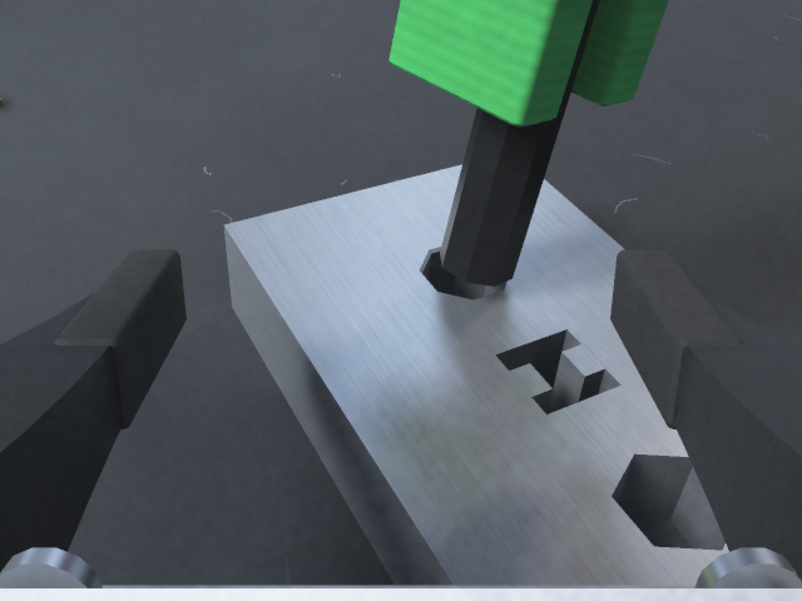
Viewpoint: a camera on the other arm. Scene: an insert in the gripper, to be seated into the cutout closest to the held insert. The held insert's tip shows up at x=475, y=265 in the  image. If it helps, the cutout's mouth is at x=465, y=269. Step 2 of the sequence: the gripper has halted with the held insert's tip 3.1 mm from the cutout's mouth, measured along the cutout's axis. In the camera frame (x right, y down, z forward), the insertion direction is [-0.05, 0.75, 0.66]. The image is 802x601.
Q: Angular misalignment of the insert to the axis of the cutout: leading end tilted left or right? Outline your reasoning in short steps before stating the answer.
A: Leading end at x=475, y=265
20 mm back along its center line: x=508, y=151
If it were straight, that would be at x=490, y=158
The difference has a component of 17.4 px right
At about 6.81 px/mm, that's 17.4 / 6.81 = 2.6 mm
Its top leans asin(2.6 / 20) = 7° that way, so its leading end points left
So: Left
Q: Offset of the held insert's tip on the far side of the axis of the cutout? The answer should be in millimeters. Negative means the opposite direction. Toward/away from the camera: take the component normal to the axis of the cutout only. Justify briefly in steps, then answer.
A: Leading end at x=475, y=265, cutout at x=465, y=269
Gap along the axis ≈ 3.1 mm
Pushed straight in, it lands at x=473, y=280
Its miss has a component of 10.0 px towards the camera
Scale that way ≈ 3.79 px/mm
Offset = 10.0 / 3.79 = 2.6 mm
So: -2.6
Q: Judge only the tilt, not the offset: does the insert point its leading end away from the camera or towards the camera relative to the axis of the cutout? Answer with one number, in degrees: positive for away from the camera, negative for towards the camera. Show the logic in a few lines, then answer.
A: Leading end at x=475, y=265
20 mm back along its center line: x=508, y=151
If it were straight, that would be at x=490, y=158
The difference has a component of 11.3 px away from the camera
At about 3.52 px/mm, that's 11.3 / 3.52 = 3.2 mm
Its top leans asin(3.2 / 20) = 9° that way, so its leading end points towards the camera
So: -9
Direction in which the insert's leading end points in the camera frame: [-0.20, 0.82, 0.53]
